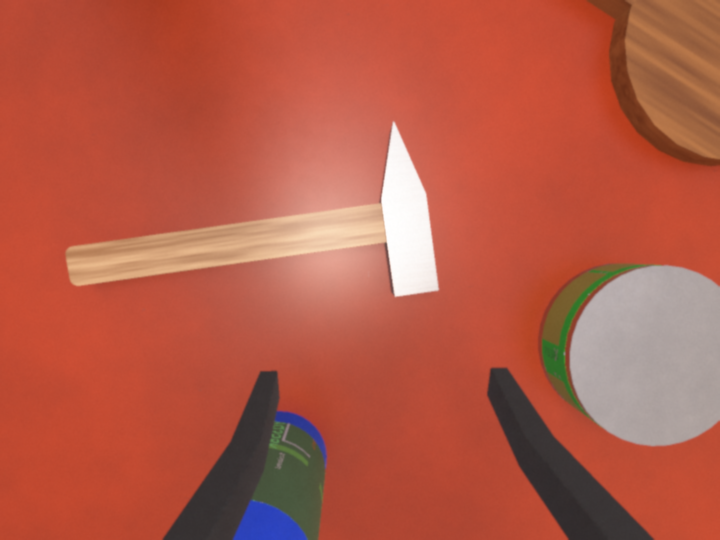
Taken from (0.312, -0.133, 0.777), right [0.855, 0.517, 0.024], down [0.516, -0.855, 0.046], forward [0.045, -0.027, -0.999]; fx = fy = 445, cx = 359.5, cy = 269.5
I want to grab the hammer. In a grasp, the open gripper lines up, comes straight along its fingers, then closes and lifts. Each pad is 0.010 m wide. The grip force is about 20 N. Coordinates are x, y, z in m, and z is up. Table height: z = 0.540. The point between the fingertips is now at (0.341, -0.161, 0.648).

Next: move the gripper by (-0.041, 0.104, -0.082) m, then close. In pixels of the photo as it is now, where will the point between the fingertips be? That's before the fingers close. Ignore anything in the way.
(410, 98)

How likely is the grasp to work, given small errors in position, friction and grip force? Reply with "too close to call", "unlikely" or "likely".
unlikely
